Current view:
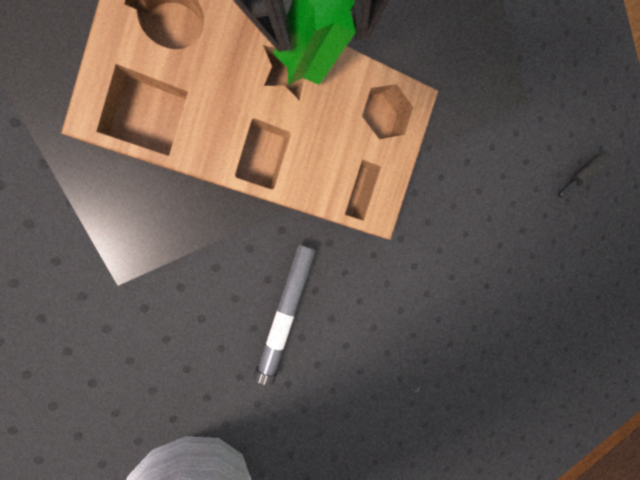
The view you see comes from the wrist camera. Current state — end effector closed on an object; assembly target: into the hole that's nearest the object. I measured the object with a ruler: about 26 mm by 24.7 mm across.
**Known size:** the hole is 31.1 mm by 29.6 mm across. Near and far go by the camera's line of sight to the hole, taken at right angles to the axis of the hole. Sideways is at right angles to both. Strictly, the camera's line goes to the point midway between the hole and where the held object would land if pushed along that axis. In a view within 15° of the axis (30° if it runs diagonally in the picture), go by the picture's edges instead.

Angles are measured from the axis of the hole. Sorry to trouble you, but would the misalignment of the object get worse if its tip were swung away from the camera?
No
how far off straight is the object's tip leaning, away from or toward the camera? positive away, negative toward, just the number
-10°
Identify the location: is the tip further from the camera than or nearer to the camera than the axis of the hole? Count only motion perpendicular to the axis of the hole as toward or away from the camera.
Further
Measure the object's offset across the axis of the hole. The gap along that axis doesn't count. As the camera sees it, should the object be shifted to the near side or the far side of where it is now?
the near side
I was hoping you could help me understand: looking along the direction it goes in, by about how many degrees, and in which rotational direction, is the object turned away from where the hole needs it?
24° counterclockwise
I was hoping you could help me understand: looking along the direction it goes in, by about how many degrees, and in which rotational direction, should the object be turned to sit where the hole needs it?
24° clockwise
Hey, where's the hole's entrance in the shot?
(289, 68)
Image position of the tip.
(300, 62)
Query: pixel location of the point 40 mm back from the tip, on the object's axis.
(327, 9)
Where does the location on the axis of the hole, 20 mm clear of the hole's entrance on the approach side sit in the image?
(297, 53)
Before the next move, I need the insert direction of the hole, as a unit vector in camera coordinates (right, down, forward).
[-0.27, -0.12, 0.96]
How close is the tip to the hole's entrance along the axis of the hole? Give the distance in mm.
7.1 mm
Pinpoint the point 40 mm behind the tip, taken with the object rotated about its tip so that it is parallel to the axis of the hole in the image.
(323, 26)
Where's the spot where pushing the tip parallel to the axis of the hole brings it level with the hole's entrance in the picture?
(297, 67)
